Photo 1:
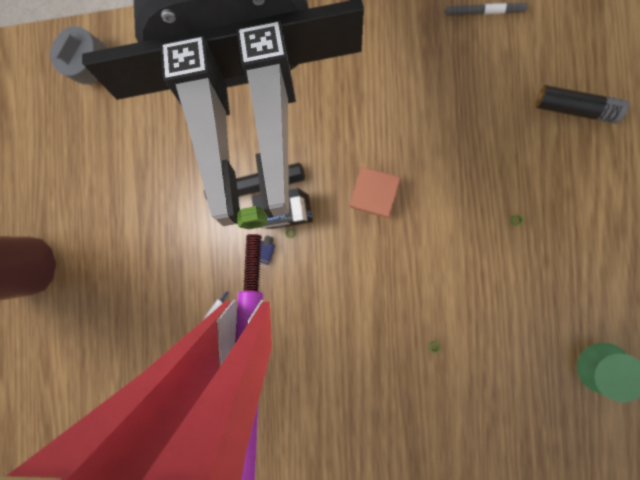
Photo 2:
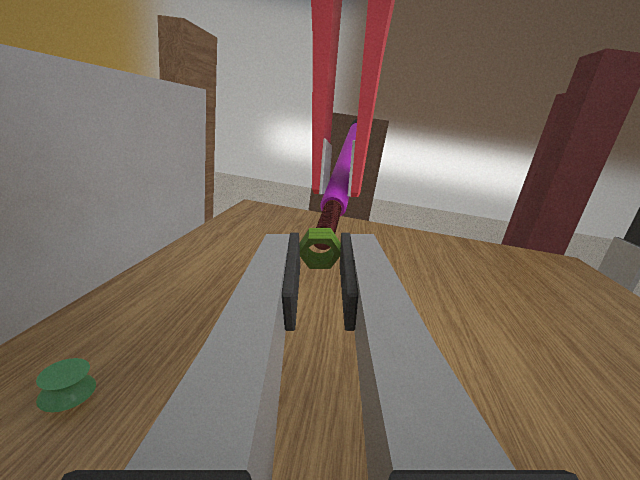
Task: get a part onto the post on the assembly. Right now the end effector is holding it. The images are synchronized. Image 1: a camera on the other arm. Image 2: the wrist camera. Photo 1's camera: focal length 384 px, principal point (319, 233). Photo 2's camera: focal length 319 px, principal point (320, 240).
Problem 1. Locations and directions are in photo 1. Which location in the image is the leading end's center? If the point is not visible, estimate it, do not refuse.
(253, 224)
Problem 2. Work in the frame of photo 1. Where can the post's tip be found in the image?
(254, 235)
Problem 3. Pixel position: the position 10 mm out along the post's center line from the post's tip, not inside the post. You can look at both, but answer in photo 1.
(255, 209)
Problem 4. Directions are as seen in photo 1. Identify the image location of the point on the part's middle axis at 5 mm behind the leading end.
(251, 212)
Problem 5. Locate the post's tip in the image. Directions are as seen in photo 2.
(322, 241)
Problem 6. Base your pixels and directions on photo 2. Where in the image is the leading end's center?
(319, 242)
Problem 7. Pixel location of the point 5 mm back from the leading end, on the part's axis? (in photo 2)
(319, 254)
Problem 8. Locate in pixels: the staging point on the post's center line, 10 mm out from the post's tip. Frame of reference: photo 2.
(315, 263)
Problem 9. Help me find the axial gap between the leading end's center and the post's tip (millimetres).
3.5
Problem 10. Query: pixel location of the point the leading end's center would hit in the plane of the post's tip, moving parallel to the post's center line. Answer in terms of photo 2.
(322, 235)
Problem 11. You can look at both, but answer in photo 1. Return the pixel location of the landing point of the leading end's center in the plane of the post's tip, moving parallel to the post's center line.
(252, 234)
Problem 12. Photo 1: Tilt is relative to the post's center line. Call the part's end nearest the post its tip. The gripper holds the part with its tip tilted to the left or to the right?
The tip is tilted to the right.
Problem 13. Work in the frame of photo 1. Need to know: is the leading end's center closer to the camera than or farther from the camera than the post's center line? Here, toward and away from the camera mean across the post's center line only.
closer
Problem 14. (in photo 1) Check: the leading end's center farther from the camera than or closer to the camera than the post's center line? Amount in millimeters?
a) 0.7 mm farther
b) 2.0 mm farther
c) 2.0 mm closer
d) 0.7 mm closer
c
